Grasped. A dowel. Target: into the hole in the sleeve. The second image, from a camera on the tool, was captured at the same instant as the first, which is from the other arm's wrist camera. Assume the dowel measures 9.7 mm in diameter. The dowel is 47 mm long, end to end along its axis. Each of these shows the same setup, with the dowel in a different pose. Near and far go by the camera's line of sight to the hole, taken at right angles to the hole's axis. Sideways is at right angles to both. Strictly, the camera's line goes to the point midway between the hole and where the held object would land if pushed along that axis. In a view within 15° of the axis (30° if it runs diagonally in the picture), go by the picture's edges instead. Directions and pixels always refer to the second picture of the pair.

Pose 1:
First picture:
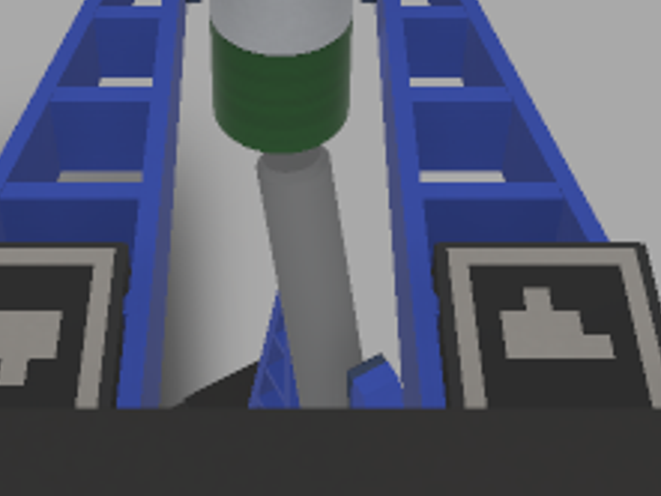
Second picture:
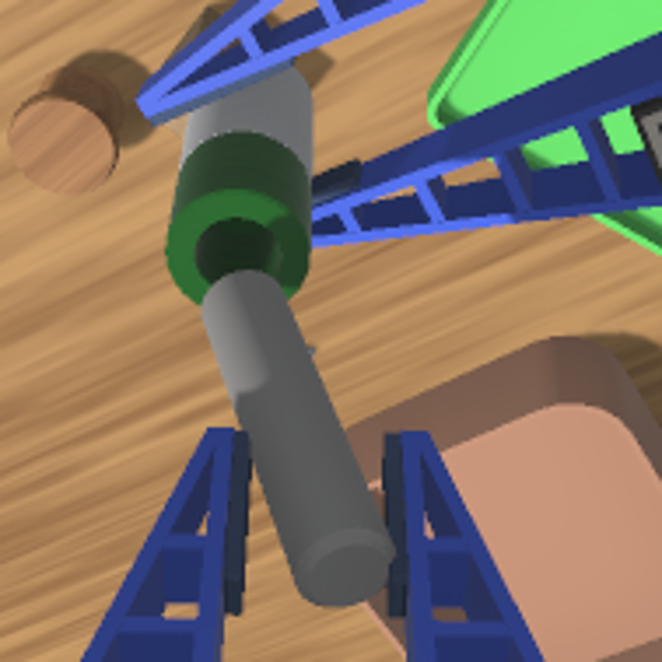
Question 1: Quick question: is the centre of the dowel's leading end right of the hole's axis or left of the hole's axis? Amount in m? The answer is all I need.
0.001 m right
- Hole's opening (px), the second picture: (237, 256)

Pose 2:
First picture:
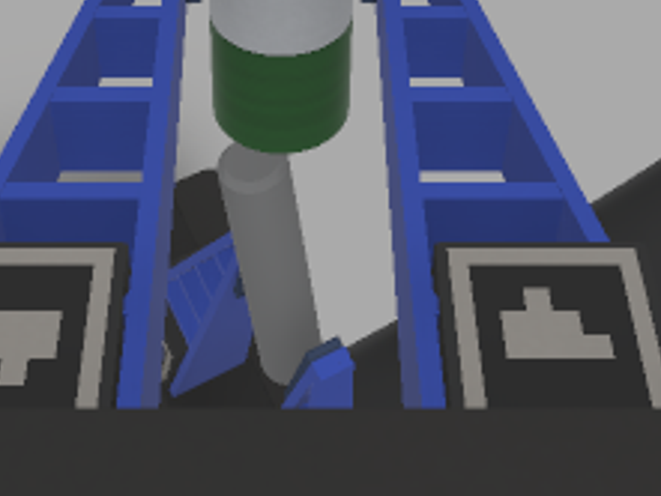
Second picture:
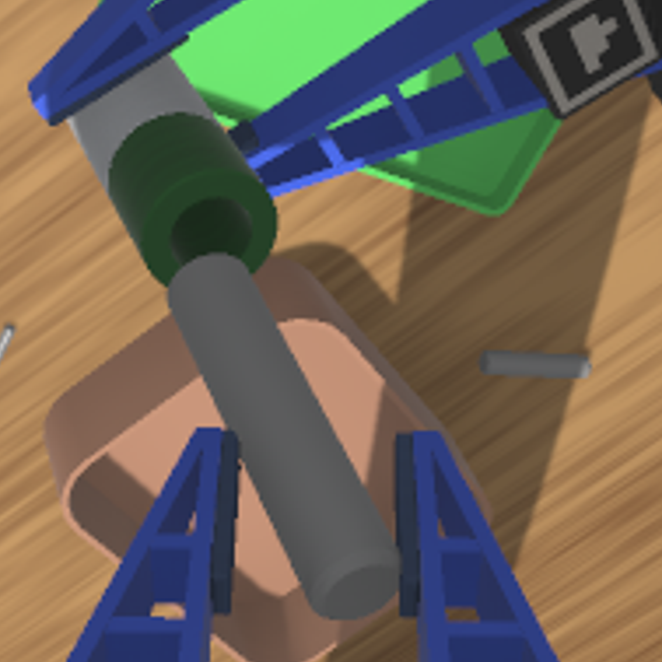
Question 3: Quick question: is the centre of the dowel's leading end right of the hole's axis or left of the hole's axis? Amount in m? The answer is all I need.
0.003 m left
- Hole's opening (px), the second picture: (211, 235)

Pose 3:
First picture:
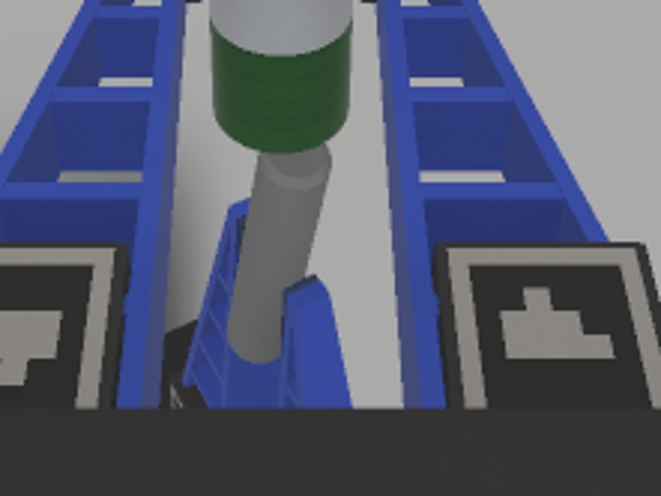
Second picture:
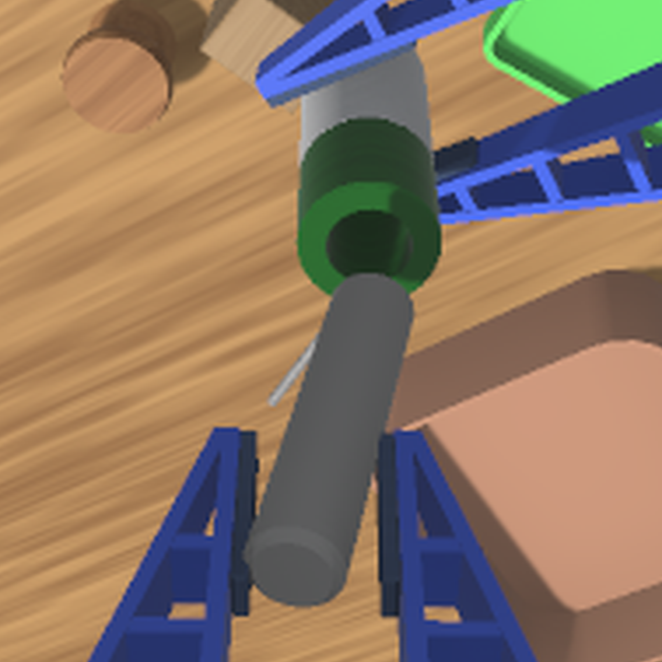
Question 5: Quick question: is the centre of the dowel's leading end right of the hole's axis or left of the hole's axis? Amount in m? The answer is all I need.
0.000 m
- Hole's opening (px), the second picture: (369, 247)
